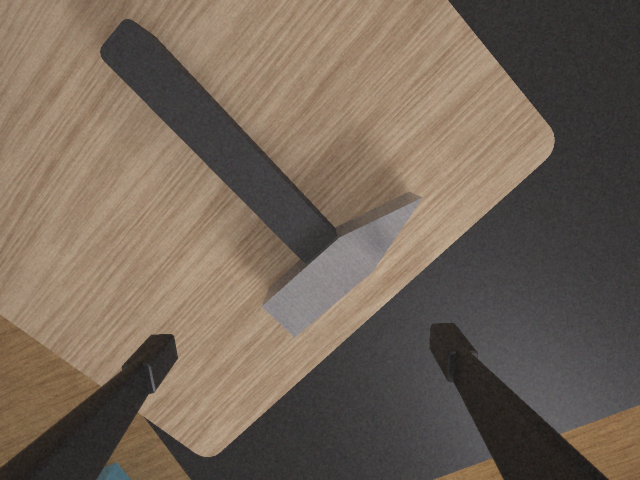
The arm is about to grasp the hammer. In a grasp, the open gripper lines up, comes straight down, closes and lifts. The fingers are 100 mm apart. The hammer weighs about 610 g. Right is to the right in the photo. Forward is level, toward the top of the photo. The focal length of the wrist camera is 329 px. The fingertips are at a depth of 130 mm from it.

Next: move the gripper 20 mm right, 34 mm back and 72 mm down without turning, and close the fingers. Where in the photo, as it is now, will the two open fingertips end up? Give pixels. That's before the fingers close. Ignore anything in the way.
[262, 329] and [419, 323]

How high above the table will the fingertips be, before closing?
21 mm

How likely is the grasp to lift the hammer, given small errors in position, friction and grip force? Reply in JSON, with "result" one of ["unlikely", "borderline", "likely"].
{"result": "unlikely"}

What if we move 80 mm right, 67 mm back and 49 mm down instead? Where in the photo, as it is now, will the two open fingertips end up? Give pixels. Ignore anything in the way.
[358, 400] and [528, 393]

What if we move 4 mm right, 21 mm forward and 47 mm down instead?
[217, 258] and [410, 250]
